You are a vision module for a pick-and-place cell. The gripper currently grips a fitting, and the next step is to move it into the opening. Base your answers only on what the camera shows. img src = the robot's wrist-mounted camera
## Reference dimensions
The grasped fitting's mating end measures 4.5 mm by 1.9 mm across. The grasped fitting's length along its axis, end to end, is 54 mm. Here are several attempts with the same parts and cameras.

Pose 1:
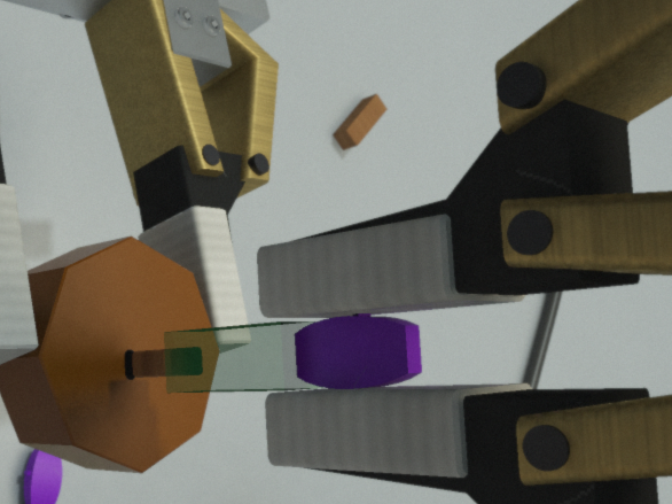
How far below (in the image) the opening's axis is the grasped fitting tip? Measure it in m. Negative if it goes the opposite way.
0.0000
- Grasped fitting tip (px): x=136, y=364
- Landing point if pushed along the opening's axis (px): x=130, y=364
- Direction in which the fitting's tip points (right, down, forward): [-0.65, 0.08, 0.75]

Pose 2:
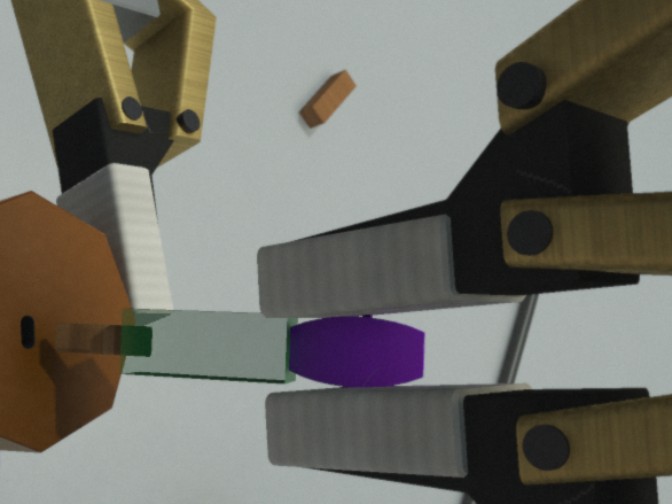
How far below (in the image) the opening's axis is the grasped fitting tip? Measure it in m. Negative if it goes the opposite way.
0.0013
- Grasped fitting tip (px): x=57, y=337
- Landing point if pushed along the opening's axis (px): x=43, y=338
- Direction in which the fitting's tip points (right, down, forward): [-0.94, -0.03, 0.33]

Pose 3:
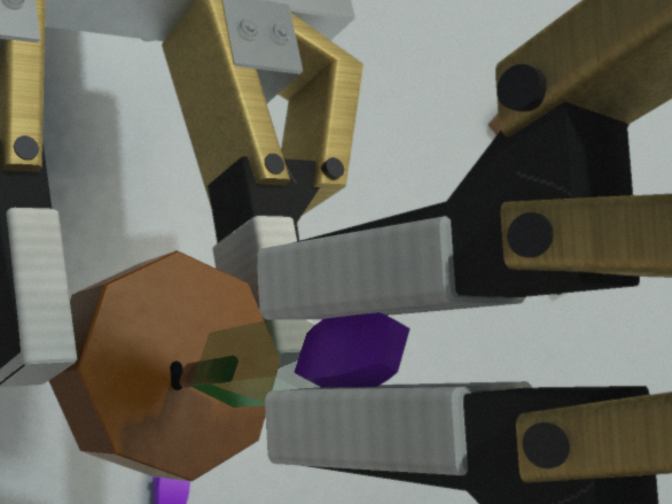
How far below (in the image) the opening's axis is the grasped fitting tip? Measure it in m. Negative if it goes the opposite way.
0.0001
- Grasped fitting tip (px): x=186, y=375
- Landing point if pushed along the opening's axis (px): x=182, y=375
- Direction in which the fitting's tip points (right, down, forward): [-0.43, 0.13, 0.89]

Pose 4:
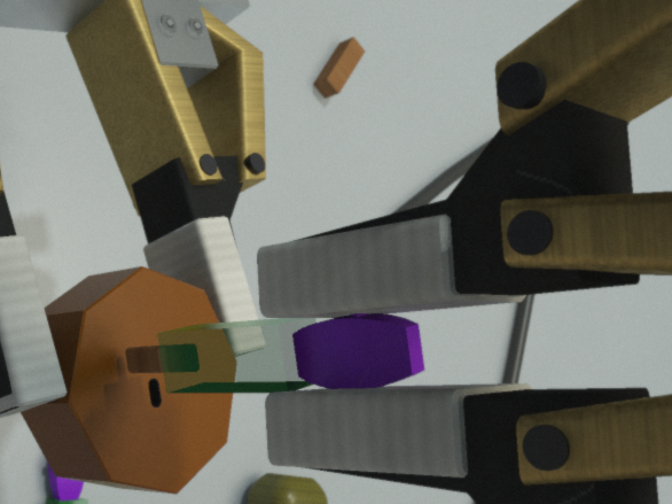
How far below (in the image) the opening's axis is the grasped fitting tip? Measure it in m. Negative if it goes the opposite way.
-0.0058
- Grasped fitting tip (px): x=130, y=360
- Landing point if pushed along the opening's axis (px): x=121, y=360
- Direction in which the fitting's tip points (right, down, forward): [-0.68, 0.07, 0.73]

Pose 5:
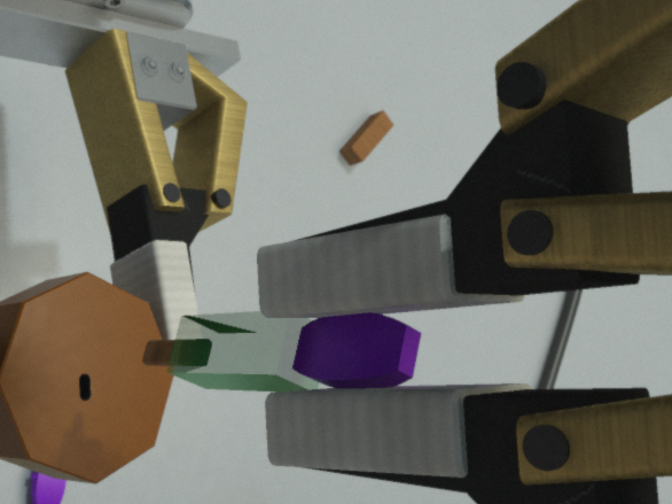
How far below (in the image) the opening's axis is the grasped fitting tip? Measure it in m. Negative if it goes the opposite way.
-0.0058
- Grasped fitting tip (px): x=148, y=352
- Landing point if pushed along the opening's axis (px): x=77, y=357
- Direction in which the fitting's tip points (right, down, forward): [-0.60, 0.04, 0.80]

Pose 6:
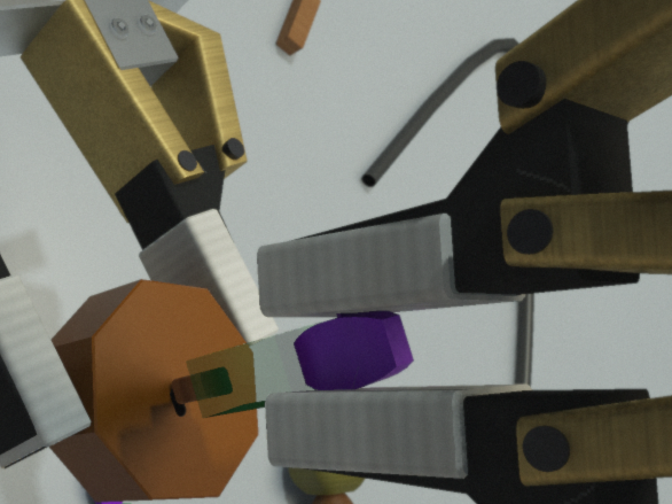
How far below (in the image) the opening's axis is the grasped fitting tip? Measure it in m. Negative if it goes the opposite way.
-0.0019
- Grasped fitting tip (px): x=178, y=391
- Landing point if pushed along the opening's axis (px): x=174, y=392
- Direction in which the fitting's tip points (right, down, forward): [-0.47, 0.19, 0.86]

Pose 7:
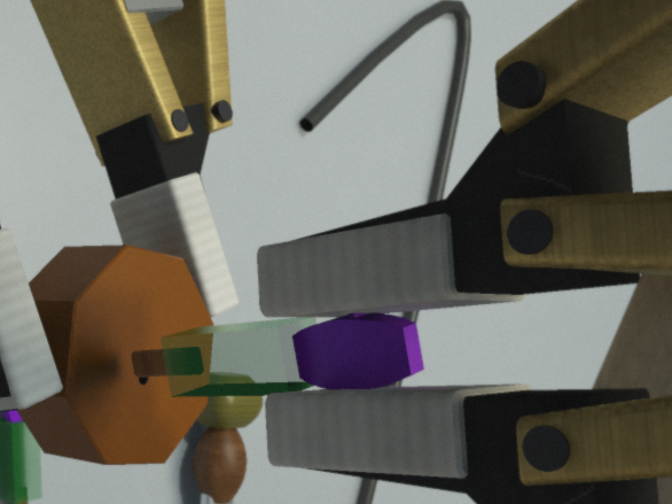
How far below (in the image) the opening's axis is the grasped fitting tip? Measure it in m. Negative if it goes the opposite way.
-0.0011
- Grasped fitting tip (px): x=136, y=364
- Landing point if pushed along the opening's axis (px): x=121, y=362
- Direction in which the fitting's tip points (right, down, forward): [-0.65, 0.08, 0.75]

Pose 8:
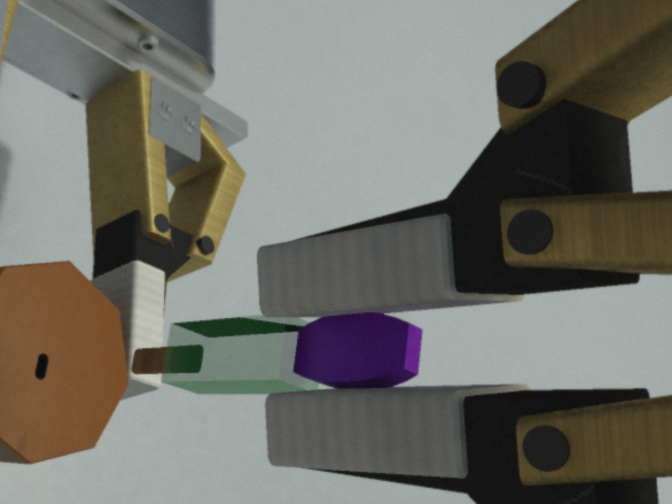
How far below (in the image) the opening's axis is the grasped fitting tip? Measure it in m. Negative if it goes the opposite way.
0.0001
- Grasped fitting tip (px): x=136, y=361
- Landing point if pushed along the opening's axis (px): x=41, y=367
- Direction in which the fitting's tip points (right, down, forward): [-0.65, 0.07, 0.76]
